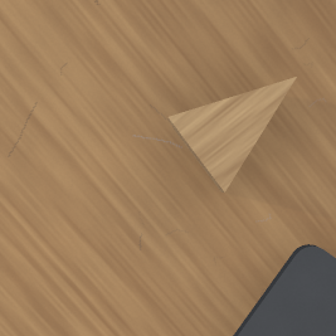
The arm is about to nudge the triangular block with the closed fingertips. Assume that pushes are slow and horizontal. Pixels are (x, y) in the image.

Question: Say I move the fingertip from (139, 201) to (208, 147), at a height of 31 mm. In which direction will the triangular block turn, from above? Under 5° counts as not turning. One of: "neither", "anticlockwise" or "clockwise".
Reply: neither

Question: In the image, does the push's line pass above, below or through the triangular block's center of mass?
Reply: Through it

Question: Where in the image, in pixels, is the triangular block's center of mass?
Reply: (227, 134)

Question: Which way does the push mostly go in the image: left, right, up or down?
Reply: right
